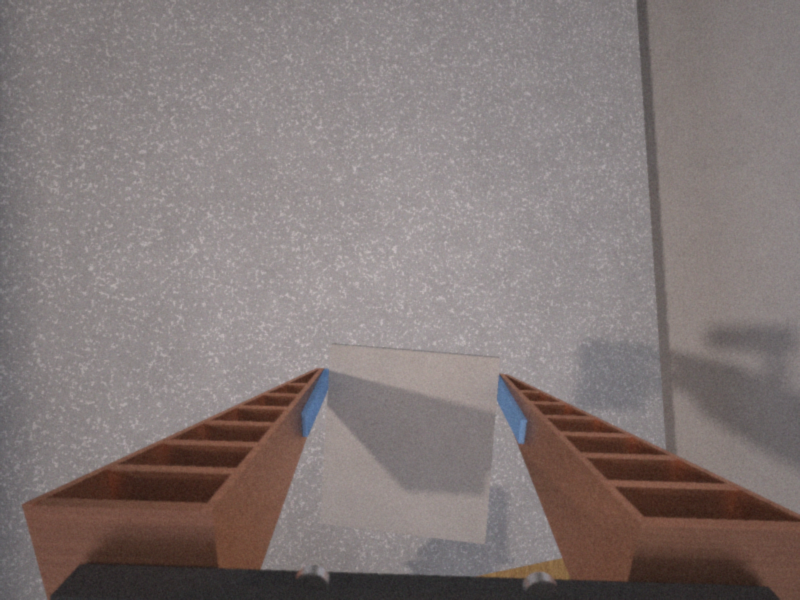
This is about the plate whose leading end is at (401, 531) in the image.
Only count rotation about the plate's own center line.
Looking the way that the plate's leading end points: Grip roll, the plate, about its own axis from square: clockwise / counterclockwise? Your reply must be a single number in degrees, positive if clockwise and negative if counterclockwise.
+4.6
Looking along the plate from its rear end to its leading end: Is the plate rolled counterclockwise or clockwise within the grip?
clockwise
